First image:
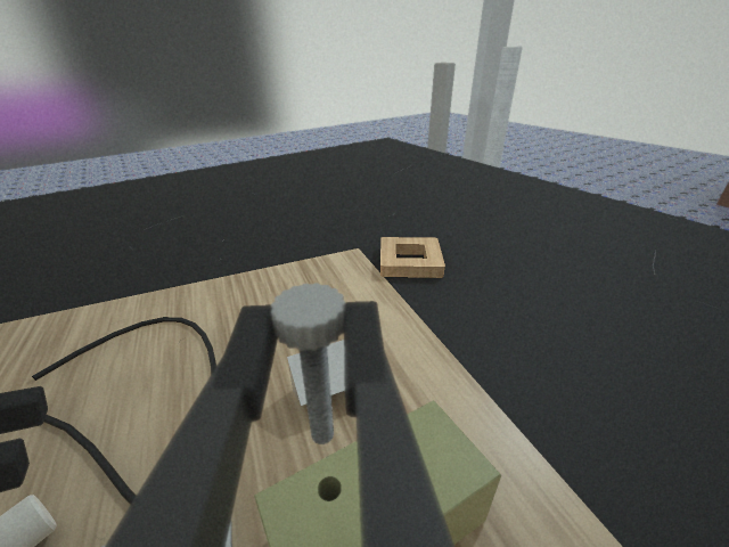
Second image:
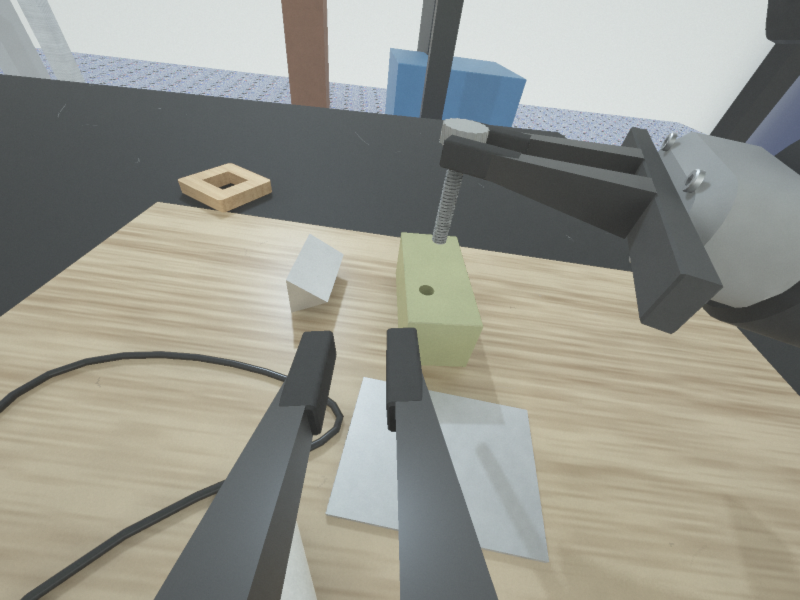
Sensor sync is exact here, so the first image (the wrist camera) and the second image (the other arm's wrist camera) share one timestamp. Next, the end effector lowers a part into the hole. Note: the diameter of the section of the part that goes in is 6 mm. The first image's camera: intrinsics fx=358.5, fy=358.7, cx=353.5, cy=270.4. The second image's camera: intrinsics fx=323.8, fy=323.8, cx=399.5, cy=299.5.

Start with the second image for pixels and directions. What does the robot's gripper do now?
It's lined up and straight, so guide it straight in.
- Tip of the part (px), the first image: (322, 434)
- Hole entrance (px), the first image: (329, 488)
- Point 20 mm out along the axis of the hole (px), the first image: (325, 448)
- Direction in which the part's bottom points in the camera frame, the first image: [0.02, 0.85, 0.53]
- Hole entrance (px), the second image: (426, 290)
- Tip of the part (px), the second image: (438, 240)
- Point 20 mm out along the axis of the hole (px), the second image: (435, 254)
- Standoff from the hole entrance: 26.7 mm
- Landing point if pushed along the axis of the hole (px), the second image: (427, 290)
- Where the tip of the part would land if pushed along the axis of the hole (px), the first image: (328, 489)
